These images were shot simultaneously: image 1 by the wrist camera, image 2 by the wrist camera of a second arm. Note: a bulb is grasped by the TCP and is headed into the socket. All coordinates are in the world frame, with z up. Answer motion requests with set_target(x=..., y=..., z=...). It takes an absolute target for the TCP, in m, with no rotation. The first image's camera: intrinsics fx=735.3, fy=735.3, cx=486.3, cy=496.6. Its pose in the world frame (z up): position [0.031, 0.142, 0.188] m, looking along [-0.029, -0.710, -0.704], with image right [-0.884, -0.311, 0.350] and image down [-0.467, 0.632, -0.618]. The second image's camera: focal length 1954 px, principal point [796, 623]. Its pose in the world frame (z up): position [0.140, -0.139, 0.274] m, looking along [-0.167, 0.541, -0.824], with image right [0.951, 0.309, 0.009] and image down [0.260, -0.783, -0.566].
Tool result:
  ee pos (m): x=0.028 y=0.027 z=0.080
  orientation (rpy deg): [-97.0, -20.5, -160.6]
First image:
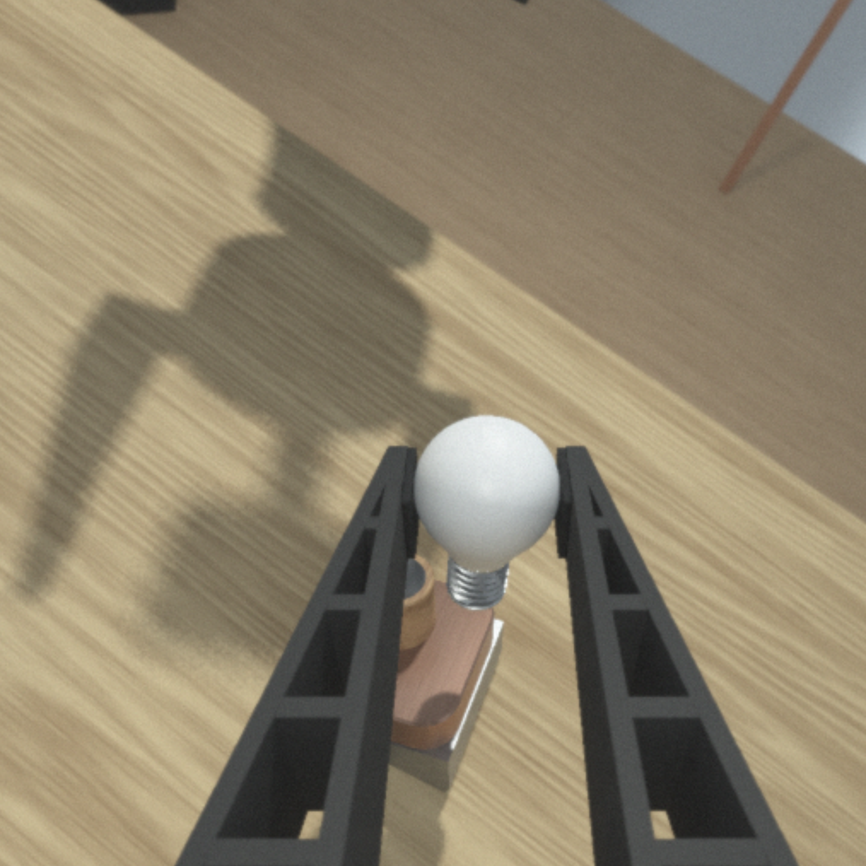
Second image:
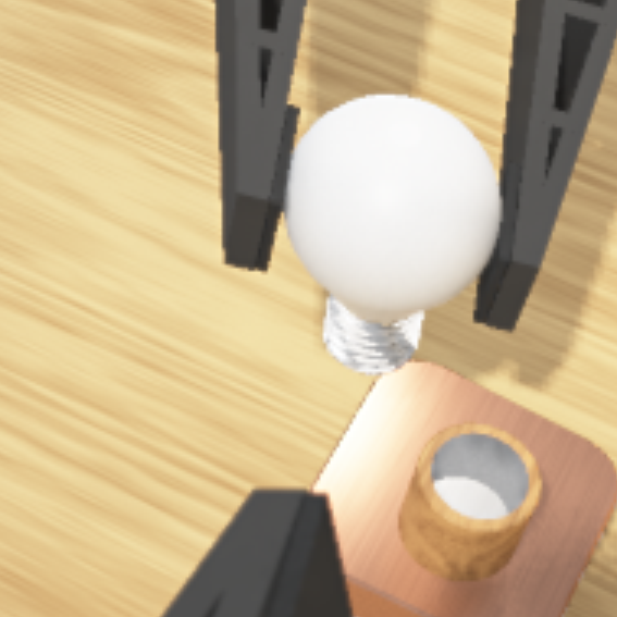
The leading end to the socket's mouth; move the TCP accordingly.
set_target(x=0.046, y=0.021, z=0.061)
